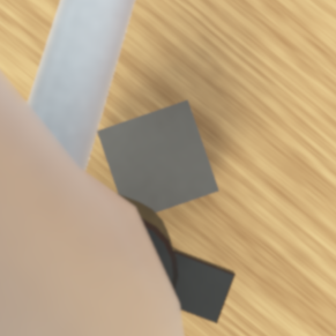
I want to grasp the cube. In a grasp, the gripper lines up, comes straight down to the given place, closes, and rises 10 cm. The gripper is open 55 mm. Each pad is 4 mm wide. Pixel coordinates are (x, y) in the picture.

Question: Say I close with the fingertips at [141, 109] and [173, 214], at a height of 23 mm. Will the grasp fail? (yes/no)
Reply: no
